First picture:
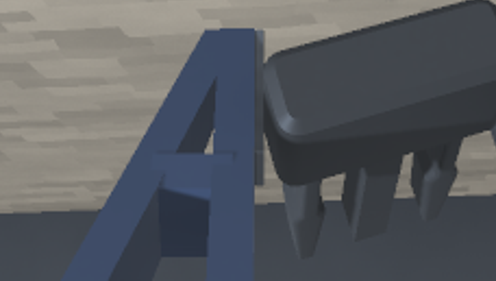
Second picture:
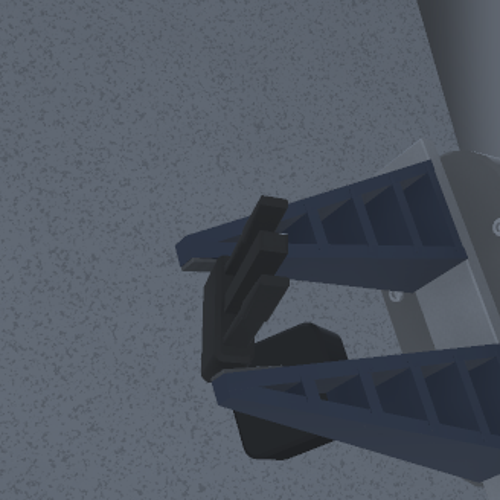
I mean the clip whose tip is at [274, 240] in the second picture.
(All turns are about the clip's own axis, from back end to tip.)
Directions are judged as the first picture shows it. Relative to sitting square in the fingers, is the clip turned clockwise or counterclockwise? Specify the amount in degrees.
counterclockwise, 15.7°
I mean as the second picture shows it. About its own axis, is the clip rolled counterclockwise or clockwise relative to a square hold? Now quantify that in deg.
clockwise, 15.7°
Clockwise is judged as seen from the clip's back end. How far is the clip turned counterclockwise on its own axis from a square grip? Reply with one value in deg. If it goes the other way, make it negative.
15.7
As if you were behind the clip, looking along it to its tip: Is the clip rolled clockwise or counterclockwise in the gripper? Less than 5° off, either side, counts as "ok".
counterclockwise
